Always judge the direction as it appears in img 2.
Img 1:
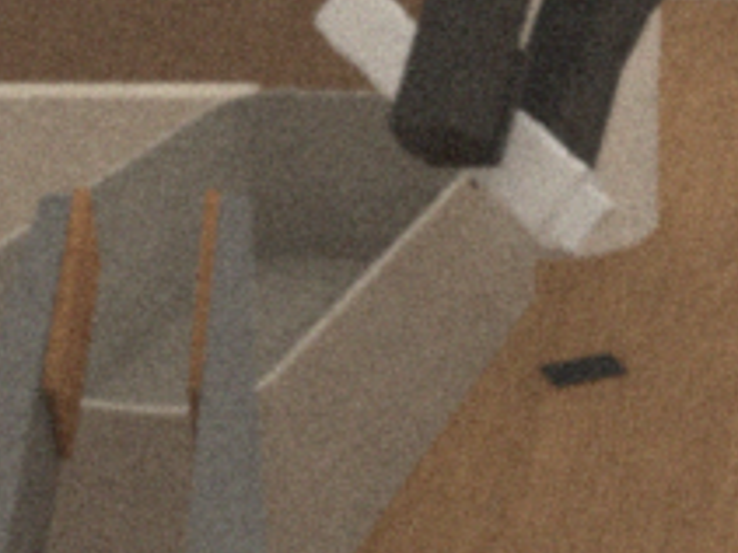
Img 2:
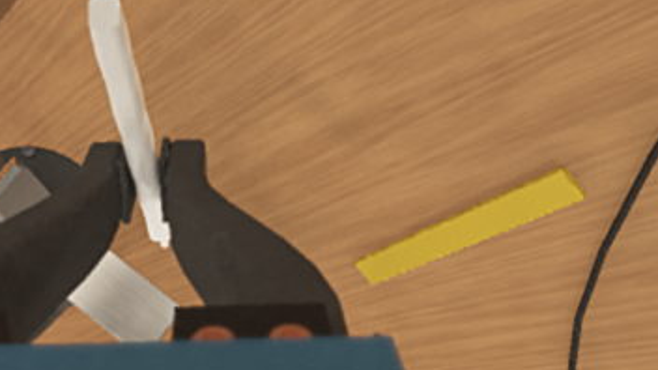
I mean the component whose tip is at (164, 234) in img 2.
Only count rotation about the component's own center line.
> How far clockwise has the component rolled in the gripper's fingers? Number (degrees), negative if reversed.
-7
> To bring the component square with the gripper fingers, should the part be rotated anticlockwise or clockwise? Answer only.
clockwise
